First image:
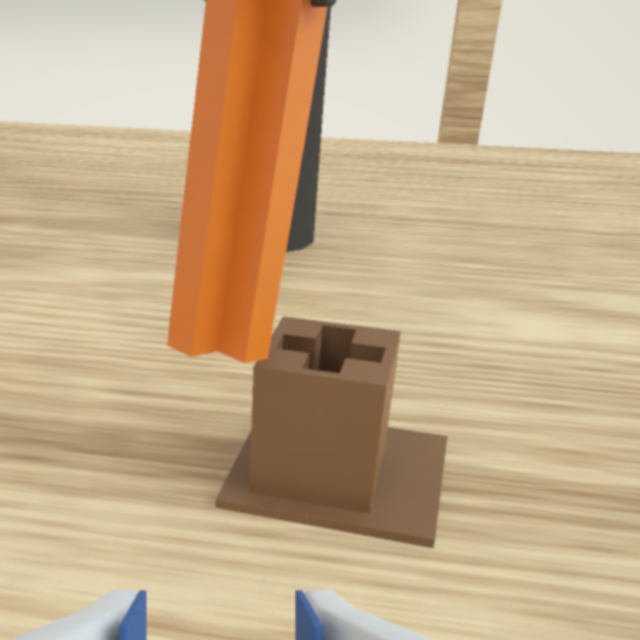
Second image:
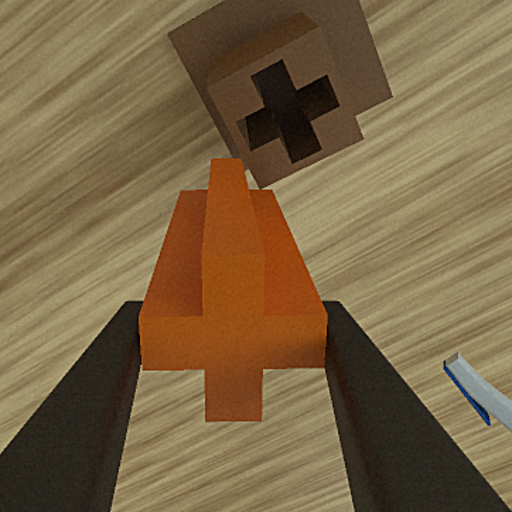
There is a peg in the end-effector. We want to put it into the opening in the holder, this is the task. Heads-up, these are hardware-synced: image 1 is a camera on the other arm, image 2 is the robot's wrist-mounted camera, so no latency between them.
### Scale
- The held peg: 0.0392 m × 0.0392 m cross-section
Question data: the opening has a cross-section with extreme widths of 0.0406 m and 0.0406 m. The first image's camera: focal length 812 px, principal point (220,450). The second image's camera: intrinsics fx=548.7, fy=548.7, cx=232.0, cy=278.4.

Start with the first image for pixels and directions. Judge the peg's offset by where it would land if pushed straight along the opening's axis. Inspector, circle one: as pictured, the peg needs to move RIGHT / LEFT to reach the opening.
Right

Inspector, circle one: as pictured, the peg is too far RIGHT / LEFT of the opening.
Left

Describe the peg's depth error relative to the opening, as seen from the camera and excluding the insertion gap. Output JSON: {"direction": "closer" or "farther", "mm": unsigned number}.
{"direction": "closer", "mm": 12.6}

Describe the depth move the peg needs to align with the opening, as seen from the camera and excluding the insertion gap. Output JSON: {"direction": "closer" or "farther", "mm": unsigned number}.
{"direction": "farther", "mm": 12.6}

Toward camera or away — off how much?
12.6 mm toward the camera.

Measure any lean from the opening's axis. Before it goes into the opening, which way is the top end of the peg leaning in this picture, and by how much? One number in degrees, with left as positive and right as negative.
-7°

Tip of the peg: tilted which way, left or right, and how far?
7° to the left

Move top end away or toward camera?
toward

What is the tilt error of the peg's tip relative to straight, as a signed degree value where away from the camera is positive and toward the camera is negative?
-8°

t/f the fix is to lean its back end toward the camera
true
